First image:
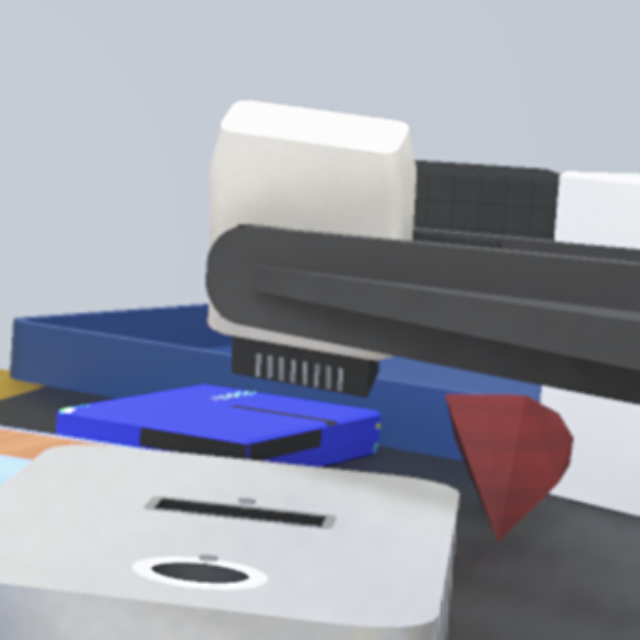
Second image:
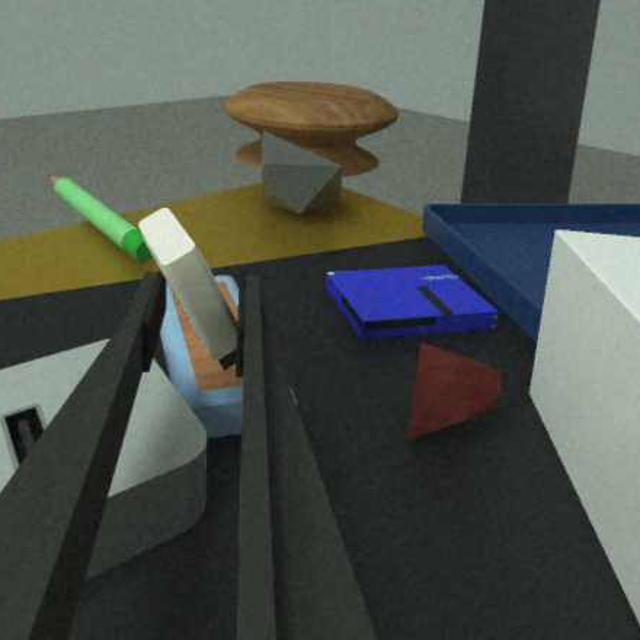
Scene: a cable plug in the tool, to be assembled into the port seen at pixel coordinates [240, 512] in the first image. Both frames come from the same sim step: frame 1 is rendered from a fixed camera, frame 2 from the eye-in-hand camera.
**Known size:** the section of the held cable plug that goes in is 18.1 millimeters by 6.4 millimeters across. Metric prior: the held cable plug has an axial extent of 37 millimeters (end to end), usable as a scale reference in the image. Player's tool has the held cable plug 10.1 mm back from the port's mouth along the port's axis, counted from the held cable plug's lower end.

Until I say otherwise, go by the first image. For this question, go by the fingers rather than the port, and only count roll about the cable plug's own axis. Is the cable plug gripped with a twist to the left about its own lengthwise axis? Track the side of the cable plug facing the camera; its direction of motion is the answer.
No
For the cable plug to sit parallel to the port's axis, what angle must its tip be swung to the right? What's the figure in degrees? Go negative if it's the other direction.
-2
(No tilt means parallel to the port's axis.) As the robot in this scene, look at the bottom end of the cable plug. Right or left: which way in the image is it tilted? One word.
right
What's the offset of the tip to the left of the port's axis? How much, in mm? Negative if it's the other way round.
-6
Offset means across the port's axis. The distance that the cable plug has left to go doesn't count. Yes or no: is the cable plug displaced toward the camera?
No
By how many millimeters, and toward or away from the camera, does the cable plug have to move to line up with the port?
48 mm toward the camera.
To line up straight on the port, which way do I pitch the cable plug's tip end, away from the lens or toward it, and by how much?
Toward the lens, 26°
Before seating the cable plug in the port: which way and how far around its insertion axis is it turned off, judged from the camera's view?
clockwise 8°
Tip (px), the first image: (305,373)
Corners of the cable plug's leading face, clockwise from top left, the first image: (245,349), (379,373), (367,399), (231,374)
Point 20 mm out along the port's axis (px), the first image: (253,336)
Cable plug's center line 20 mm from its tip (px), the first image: (309,242)
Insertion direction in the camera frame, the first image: [-0.06, 0.99, 0.09]
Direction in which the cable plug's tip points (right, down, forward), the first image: [0.06, 0.86, 0.50]
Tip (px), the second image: (221,341)
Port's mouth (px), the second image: (28,438)
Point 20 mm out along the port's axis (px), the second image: (24,358)
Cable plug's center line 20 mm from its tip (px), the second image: (192,285)
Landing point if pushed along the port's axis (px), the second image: (220,376)
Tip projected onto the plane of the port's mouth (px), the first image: (299,450)
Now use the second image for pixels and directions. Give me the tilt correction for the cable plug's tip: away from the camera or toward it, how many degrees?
Toward the camera, 10°
